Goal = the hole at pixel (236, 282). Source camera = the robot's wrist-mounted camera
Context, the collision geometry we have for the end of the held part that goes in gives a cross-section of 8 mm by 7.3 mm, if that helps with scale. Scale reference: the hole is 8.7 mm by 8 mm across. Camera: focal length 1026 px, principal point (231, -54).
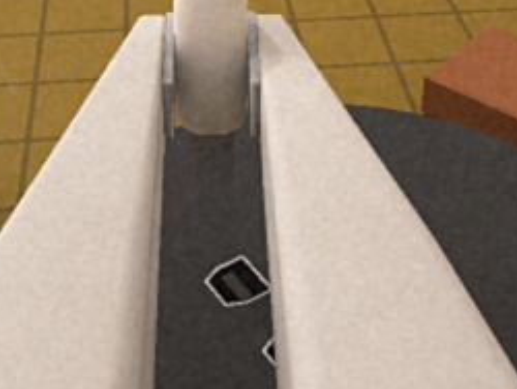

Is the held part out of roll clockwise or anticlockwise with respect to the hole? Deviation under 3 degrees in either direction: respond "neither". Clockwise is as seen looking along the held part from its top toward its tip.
clockwise

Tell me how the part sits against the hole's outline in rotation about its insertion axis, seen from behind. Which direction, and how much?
Clockwise, 31 degrees

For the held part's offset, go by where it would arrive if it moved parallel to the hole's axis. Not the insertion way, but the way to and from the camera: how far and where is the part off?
13.2 mm too far from the camera

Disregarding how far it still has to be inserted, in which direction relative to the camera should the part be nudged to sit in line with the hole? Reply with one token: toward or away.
toward

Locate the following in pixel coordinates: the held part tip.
(212, 166)

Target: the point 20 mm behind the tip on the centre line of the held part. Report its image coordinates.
(211, 71)

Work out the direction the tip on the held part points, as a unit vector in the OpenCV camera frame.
[0.00, 0.89, 0.46]

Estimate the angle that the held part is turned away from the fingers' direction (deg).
90

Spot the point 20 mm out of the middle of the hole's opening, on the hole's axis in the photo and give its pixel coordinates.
(236, 191)

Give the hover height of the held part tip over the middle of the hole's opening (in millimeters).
14.2

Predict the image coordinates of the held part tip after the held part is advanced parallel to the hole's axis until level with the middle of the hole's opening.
(213, 228)

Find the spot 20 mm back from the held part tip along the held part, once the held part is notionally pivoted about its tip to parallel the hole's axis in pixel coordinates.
(211, 71)
